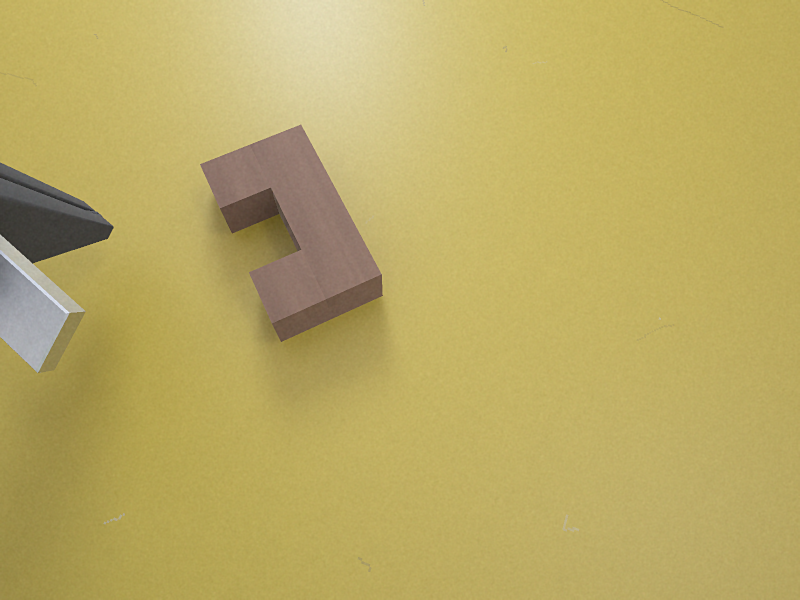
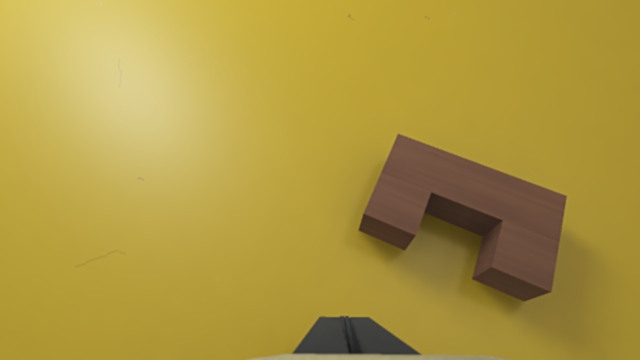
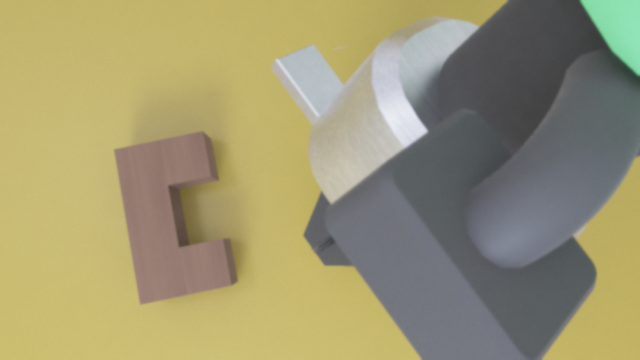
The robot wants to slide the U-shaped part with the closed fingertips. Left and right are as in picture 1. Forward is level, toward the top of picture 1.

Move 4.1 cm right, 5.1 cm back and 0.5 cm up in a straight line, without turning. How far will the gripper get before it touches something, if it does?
All the way
